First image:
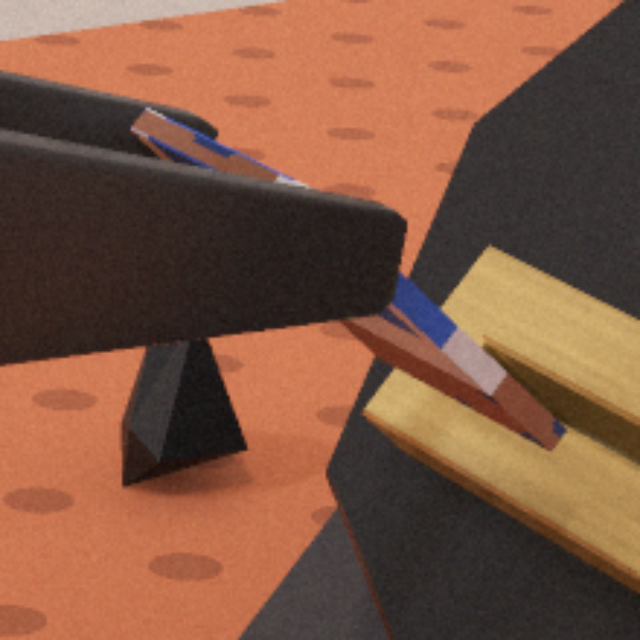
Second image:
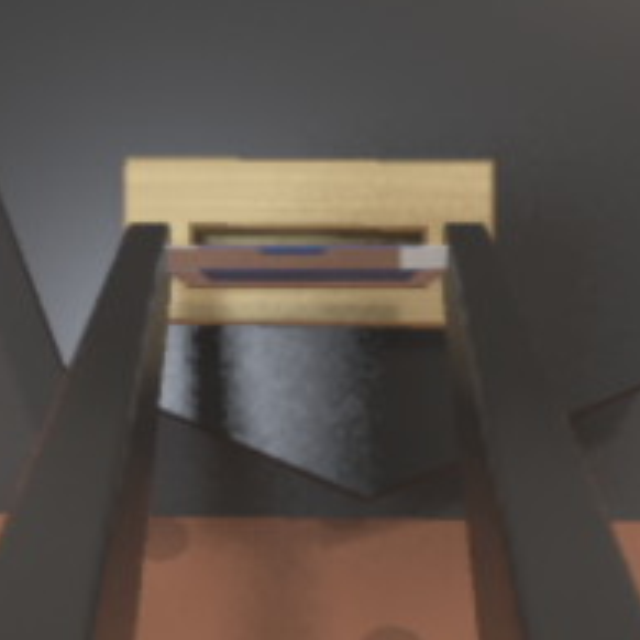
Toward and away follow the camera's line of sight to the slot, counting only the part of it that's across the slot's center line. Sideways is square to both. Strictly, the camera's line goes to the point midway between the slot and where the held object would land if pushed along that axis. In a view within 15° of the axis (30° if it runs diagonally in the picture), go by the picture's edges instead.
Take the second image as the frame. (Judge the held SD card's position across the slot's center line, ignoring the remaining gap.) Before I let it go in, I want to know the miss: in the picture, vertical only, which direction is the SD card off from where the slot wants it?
Down

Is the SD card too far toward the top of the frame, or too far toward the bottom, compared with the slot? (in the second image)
Too far toward the bottom
